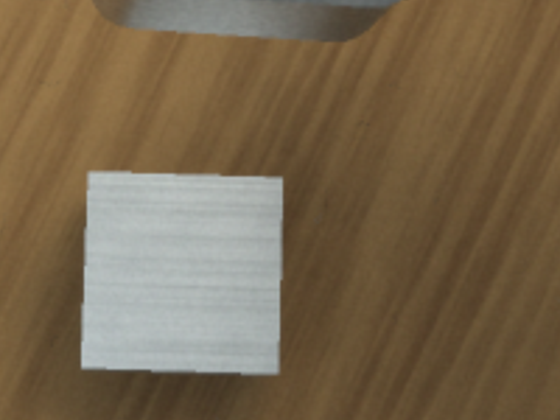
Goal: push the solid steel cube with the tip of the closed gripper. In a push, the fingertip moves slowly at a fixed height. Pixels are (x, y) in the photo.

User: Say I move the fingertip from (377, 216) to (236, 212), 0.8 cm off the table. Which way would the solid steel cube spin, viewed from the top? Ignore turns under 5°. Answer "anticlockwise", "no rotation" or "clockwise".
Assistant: anticlockwise

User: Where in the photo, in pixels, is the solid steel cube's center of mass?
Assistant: (181, 277)

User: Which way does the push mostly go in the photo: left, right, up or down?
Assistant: left
